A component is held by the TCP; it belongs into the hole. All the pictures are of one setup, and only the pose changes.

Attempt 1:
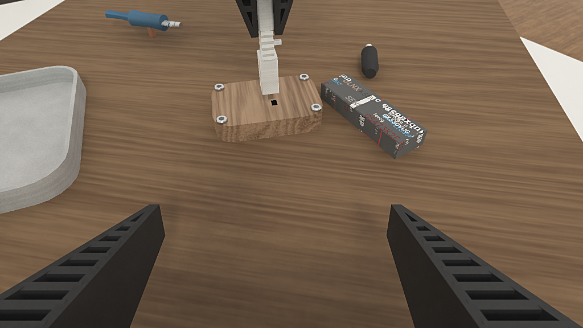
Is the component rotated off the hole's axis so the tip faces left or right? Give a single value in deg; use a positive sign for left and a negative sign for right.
0
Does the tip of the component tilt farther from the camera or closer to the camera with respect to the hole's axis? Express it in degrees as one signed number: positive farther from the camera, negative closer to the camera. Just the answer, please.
0
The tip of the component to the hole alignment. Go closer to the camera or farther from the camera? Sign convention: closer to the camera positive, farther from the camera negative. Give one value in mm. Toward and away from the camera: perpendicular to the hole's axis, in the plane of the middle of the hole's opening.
-0.6
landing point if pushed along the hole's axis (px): (270, 103)
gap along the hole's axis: 4.8 mm

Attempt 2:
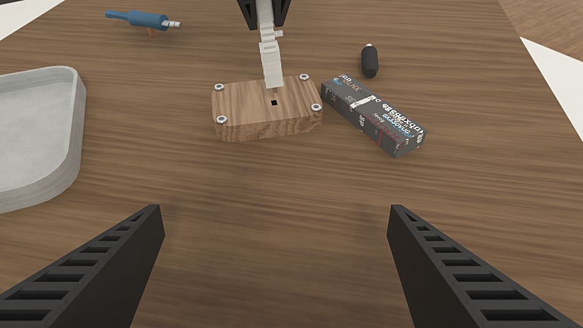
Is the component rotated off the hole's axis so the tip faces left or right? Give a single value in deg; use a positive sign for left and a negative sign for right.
-4
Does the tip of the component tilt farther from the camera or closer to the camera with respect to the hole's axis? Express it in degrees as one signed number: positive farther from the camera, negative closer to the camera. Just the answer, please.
0
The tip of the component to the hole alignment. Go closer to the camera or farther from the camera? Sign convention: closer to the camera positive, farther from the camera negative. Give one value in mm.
-1.8
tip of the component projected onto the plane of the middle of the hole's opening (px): (275, 104)
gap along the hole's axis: 10.0 mm

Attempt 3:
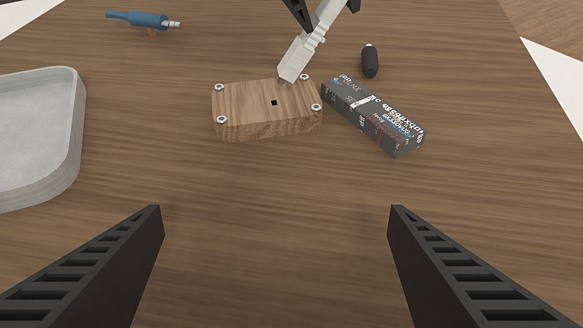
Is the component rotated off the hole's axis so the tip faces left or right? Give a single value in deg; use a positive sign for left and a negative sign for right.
34
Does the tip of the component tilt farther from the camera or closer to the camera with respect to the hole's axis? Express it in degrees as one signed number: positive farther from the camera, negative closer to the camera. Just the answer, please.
-5
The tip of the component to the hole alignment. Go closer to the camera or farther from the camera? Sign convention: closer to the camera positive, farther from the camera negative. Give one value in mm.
3.3
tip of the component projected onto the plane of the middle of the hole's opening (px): (280, 99)
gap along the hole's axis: 11.8 mm

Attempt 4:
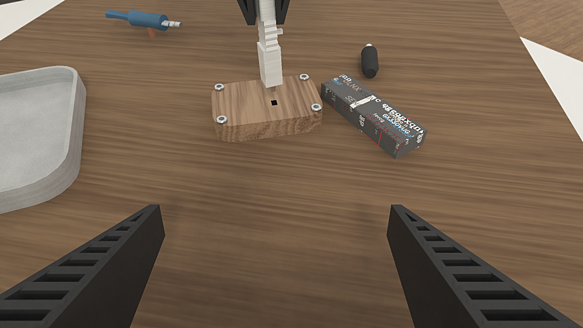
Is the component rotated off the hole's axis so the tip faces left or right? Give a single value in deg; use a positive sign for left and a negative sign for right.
-1
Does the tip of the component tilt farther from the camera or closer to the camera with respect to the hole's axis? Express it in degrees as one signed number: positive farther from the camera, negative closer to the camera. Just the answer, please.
0
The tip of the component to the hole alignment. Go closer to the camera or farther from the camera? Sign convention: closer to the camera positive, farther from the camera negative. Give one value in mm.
-1.1
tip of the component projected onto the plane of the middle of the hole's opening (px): (273, 103)
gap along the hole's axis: 10.3 mm

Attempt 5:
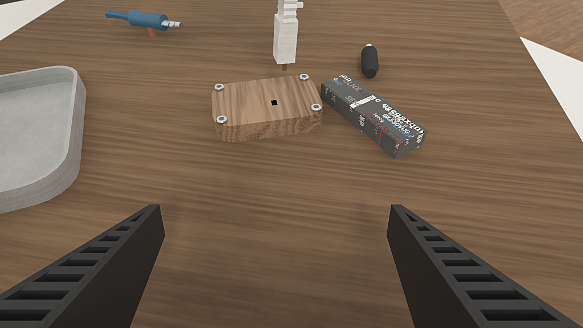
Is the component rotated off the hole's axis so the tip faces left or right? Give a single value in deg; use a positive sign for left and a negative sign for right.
5
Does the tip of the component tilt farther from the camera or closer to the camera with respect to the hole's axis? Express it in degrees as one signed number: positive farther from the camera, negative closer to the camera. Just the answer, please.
-3
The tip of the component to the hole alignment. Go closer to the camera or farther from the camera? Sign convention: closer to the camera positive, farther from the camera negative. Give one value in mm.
-1.8
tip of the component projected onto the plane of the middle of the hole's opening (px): (284, 104)
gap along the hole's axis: 24.4 mm

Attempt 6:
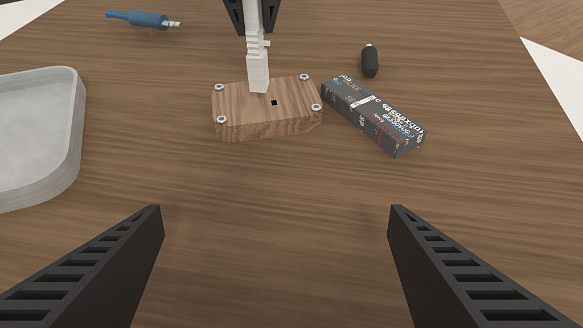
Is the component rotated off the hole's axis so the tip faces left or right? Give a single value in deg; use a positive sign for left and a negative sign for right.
0
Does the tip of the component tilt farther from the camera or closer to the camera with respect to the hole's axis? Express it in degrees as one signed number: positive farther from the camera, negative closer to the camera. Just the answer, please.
0
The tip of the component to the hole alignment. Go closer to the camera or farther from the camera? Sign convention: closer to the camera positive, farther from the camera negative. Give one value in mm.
4.7
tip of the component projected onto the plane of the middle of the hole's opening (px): (260, 99)
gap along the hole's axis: 2.8 mm

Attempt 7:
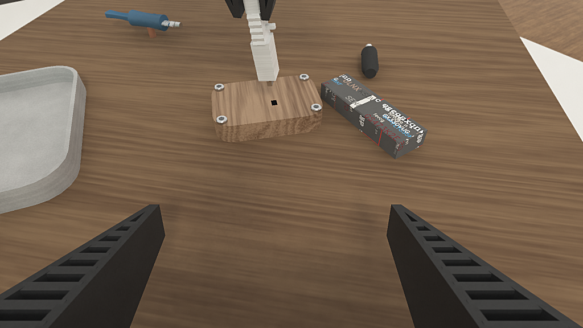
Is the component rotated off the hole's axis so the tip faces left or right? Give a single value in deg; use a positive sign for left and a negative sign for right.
-6
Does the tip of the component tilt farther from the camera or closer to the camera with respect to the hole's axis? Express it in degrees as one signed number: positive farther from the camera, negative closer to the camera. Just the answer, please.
2
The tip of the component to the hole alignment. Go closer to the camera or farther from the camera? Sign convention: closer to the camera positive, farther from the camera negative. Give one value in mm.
-3.8
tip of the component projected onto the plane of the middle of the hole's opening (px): (272, 106)
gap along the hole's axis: 16.1 mm

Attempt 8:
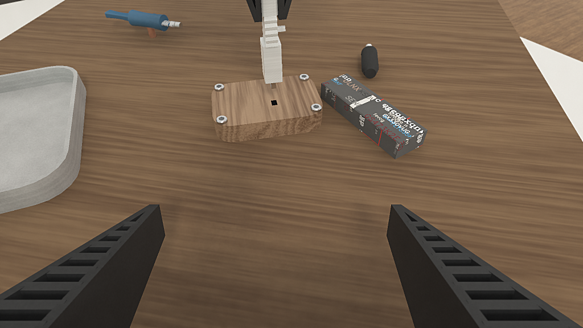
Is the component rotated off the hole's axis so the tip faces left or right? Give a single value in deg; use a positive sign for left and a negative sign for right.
0
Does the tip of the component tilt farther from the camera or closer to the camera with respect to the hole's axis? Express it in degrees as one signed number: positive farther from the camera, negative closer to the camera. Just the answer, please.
0
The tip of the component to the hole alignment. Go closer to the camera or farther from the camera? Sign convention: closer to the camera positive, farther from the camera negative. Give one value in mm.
0.0
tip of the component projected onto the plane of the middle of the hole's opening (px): (274, 102)
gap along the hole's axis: 11.8 mm
